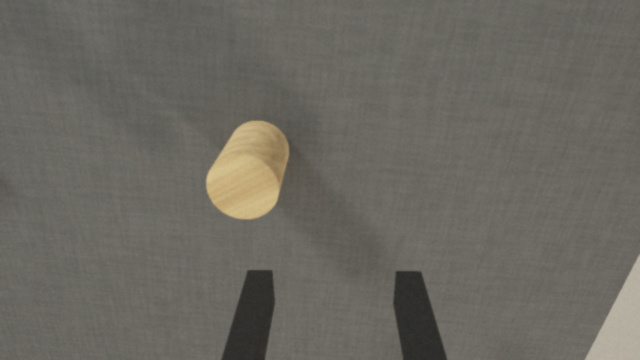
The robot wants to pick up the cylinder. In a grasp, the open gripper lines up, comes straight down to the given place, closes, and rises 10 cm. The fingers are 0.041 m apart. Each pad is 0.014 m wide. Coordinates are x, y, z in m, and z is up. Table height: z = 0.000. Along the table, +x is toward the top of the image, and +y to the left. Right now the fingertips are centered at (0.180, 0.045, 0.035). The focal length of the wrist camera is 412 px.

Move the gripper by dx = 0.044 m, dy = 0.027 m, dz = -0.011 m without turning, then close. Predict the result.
It's held firmly, and lifts cleanly.

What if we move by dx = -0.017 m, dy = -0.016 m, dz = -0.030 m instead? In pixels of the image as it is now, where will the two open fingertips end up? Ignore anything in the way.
(323, 268) and (420, 269)

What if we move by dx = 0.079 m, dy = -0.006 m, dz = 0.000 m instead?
(281, 46) and (440, 45)

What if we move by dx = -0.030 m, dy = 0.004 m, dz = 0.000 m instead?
(267, 345) and (376, 347)
